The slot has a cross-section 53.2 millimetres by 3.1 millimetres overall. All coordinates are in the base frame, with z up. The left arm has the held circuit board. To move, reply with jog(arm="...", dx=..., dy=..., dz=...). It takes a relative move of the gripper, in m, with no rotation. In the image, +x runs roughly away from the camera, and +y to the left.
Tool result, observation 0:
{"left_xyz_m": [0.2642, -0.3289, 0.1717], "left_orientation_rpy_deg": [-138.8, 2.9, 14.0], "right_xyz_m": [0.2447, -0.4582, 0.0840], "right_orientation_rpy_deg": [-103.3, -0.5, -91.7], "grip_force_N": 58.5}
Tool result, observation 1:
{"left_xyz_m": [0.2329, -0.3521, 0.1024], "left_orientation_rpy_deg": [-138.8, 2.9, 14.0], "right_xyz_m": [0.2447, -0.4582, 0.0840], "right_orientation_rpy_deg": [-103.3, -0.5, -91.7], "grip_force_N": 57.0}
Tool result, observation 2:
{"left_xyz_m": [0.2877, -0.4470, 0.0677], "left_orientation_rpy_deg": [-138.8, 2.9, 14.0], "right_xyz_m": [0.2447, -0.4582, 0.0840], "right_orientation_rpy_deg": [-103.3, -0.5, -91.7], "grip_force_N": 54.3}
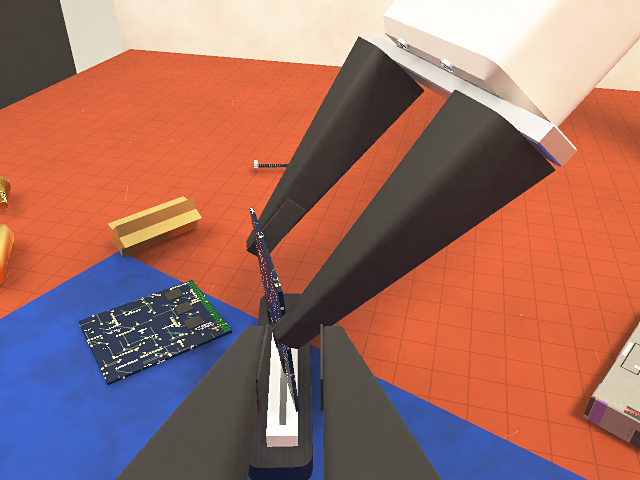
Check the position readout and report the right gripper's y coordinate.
-0.4582

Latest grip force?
54.3 N

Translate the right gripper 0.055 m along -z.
jog(arm="right", dx=0.0000, dy=0.0000, dz=-0.0550)

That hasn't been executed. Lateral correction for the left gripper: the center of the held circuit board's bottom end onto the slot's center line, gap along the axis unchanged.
jog(arm="left", dx=0.0000, dy=-0.0001, dz=0.0000)
